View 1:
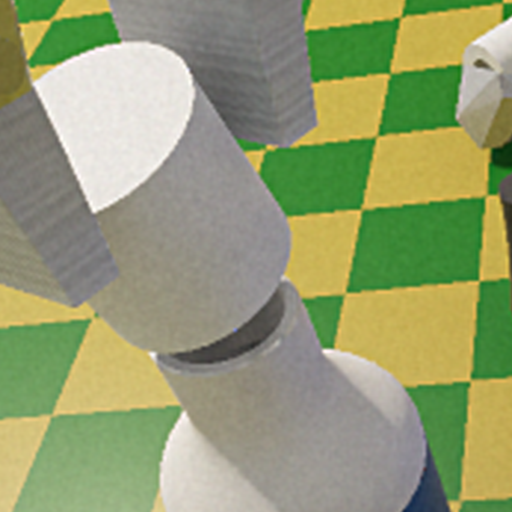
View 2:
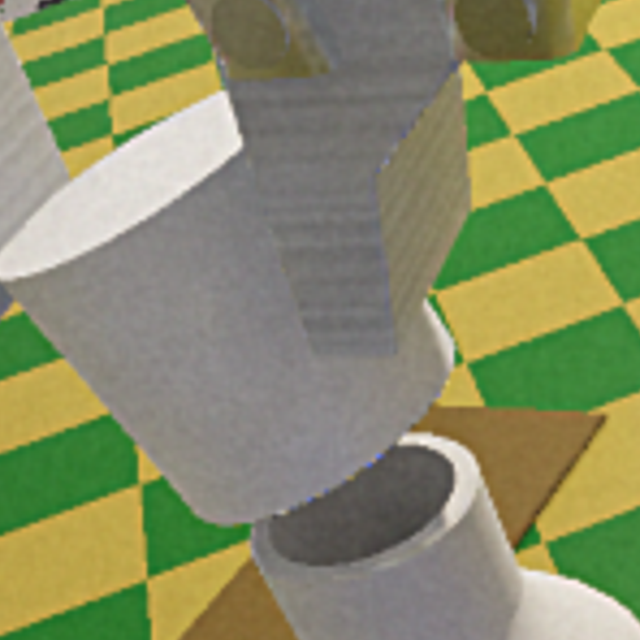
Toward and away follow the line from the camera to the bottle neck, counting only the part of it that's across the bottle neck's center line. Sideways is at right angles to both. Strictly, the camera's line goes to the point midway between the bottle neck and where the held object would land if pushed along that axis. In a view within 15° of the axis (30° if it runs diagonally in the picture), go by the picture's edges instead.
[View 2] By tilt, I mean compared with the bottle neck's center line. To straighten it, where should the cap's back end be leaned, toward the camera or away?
It should be leaned toward the camera.
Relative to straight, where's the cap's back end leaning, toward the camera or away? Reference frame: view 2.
It's leaning away from the camera.
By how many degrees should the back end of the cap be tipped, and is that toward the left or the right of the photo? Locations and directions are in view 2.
10°, toward the right.
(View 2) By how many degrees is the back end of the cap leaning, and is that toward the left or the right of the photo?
10°, toward the left.
